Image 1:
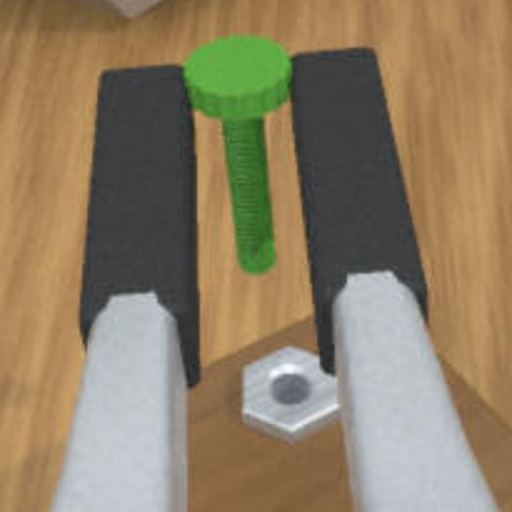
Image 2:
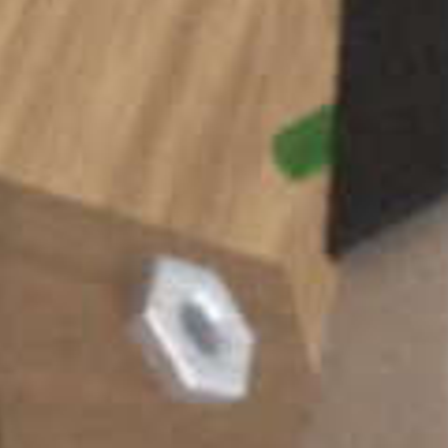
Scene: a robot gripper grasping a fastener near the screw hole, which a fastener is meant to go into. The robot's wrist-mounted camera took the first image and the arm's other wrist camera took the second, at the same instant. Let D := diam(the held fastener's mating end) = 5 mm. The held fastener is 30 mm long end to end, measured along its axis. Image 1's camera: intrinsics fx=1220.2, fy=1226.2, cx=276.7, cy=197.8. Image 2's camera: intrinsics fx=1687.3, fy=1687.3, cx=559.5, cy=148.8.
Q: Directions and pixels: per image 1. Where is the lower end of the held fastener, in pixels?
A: x=257, y=262
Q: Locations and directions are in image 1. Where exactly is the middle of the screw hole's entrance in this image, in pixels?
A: x=290, y=384
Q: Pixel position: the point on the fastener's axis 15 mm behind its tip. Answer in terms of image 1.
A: x=247, y=170
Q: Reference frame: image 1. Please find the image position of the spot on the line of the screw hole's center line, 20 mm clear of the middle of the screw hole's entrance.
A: x=281, y=268
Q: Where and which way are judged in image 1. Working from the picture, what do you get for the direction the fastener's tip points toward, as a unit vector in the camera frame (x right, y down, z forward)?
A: [0.06, 0.76, 0.65]
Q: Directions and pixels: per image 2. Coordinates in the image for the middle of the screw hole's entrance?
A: x=204, y=324
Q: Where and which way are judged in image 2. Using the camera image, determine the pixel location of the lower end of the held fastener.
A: x=286, y=159
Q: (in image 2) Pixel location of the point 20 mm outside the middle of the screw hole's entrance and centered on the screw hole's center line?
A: x=395, y=221
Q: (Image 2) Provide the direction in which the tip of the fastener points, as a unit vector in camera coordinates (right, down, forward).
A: [-0.83, 0.45, 0.32]
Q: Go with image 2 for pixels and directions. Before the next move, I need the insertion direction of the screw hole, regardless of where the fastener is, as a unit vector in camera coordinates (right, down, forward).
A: [-0.84, 0.45, 0.32]
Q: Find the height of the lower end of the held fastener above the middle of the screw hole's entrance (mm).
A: 10
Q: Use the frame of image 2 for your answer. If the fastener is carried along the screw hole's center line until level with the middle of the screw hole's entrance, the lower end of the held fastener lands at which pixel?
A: x=196, y=210
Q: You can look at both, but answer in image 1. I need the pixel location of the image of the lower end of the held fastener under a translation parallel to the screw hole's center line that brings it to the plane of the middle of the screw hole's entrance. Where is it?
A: x=262, y=318
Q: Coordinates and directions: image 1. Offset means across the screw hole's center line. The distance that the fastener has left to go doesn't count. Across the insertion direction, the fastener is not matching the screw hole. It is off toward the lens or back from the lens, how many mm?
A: Back from the lens, 12 mm.
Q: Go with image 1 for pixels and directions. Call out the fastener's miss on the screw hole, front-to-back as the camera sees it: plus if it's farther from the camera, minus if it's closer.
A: +12 mm
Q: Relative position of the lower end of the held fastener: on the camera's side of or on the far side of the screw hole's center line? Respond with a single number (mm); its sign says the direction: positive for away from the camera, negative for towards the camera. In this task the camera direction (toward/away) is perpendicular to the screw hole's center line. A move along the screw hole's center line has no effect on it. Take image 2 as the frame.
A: 8
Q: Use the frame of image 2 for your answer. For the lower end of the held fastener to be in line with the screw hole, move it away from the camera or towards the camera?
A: Towards
